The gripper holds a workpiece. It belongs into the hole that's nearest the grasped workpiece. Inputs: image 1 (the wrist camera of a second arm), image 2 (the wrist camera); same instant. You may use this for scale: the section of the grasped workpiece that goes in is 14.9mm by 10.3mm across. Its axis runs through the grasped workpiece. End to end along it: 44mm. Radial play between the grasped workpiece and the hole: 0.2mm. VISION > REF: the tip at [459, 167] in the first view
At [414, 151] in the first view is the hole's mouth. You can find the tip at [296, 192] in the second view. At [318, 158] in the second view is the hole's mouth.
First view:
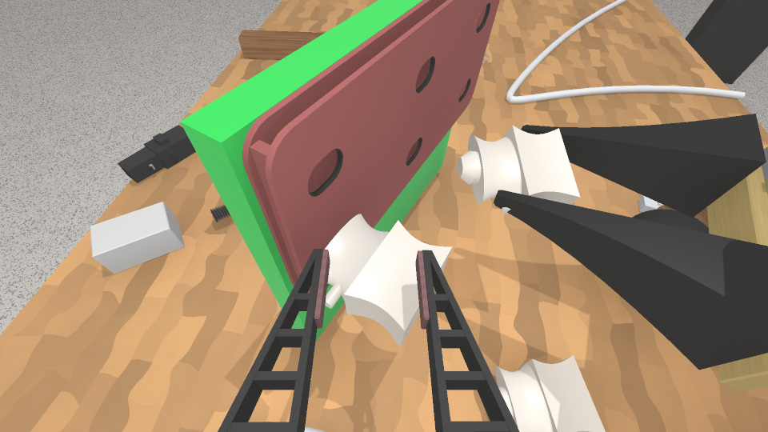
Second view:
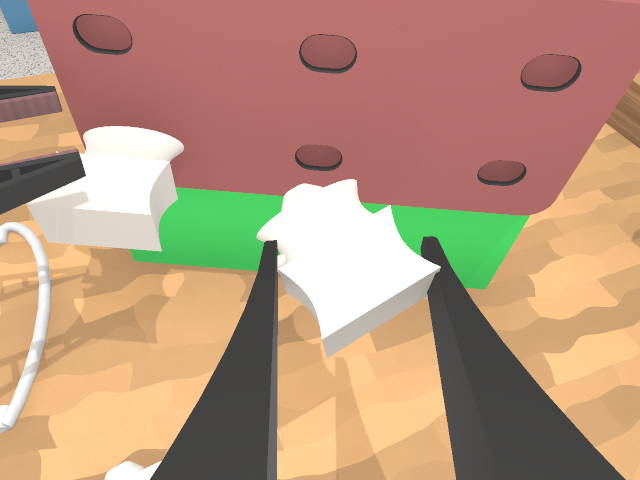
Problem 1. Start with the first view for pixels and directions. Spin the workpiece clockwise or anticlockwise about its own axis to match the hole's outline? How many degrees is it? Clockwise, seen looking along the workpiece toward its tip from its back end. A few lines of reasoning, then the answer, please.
Across its tip, its midline runs from [458, 158] to [461, 175]
Matched to the hole, that would run from [458, 160] to [461, 174]
So it's rolled about 11° anticlockwise
Final answer: 11° clockwise

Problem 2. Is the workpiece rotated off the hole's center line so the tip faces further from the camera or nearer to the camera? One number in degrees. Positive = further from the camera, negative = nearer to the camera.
-29

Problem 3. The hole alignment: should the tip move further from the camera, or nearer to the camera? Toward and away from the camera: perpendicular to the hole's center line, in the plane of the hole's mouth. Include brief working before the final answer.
The first view: tip at [459, 167], hole at [414, 151]
The second view: tip at [296, 192], hole at [318, 158]
Let g be the gap along the axis, d the offset away from the first view's camera, and s the offset downward in the first view
s ≈ -1.4 mm
In the first view it looks 20.4 mm out along the axis: 0.96 g + 0.28 d = 20.4
In the second view it looks -5.8 mm across the axis (right is positive): 0.72 d - 0.69 s = -5.8
Solving: g = 24.0 mm, d = -9.4 mm
Final answer: Further

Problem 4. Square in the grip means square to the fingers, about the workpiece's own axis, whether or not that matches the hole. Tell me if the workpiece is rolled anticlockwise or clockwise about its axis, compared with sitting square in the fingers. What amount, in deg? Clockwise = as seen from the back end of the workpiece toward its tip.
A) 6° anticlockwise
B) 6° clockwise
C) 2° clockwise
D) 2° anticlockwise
A

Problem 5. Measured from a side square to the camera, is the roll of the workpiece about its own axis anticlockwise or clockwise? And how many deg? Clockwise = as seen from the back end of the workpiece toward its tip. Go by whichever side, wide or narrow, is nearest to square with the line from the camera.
34° clockwise

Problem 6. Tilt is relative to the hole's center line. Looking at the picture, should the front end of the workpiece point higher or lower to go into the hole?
higher
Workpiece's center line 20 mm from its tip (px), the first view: [504, 169]
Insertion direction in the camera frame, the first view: [-0.86, -0.43, 0.29]
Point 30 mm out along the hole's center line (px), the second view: [313, 226]
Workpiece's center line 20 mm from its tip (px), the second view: [331, 243]
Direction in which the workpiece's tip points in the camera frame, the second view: [-0.51, -0.74, 0.45]
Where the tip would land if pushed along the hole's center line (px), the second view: [301, 139]
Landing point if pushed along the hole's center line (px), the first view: [410, 146]

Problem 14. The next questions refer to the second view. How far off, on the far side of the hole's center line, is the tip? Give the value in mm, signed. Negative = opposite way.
-7.5

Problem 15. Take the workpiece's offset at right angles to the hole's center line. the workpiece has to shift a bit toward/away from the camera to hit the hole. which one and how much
away, 7.5 mm

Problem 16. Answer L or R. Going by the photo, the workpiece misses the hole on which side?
L

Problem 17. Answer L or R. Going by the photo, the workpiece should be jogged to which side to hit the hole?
R
